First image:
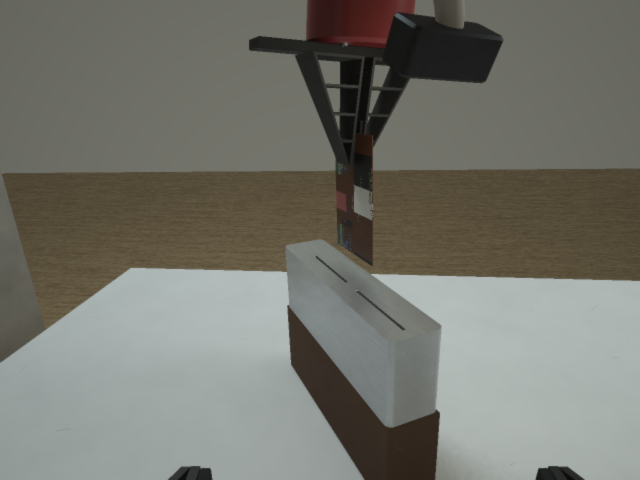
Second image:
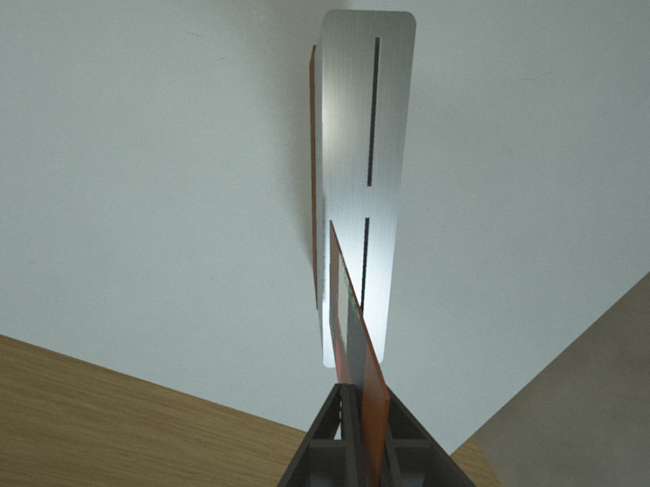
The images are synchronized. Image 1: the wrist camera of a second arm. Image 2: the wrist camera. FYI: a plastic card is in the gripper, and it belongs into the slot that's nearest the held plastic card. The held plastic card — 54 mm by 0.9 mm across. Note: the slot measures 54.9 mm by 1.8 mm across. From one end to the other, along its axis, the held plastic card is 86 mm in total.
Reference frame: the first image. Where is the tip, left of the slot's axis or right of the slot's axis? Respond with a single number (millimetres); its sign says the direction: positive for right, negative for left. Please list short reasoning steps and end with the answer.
Tip at x=354, y=254, slot at x=330, y=268
Gap along the axis ≈ 8.6 mm
Pushed straight in, it lands at x=354, y=265
Its miss has a component of 24.1 px right
Scale that way ≈ 1.37 px/mm
Offset = 24.1 / 1.37 = 17.6 mm
Final answer: 17.6
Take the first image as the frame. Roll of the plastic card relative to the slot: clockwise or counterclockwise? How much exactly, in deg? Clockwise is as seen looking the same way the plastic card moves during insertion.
0°
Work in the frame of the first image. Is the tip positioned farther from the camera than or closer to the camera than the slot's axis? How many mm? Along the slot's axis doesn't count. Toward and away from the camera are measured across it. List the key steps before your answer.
The first image: tip at x=354, y=254, slot at x=330, y=268
The second image: tip at x=330, y=275, slot at x=364, y=270
Let g be the gap along the axis, d the offset away from the first image's camera, and s the offset to the right in the first image
s ≈ 17.6 mm
In the first image it looks 9.7 mm out along the axis: 0.92 g + 0.39 d - 0.01 s = 9.7
In the second image it looks -15.3 mm across the axis (right is positive): -0.76 d - 0.65 s = -15.3
Solving: g = 8.6 mm, d = 5.1 mm
Final answer: farther, 5.1 mm
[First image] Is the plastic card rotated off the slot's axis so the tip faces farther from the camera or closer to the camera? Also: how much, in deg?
closer, 1°
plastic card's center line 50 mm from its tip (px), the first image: x=353, y=186
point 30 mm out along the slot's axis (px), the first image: x=328, y=228
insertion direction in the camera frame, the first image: [0.03, 0.94, 0.35]
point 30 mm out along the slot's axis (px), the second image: x=379, y=305
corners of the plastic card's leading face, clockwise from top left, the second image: x=329, y=222, x=331, y=222, x=330, y=320, x=328, y=320
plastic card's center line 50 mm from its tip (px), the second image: x=346, y=356
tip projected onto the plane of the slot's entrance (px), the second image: x=328, y=266
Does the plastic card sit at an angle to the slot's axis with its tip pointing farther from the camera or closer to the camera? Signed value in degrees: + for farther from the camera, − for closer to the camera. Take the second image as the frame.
-1
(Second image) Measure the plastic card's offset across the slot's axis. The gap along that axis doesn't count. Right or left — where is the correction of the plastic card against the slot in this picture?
Right
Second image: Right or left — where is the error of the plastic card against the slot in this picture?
Left
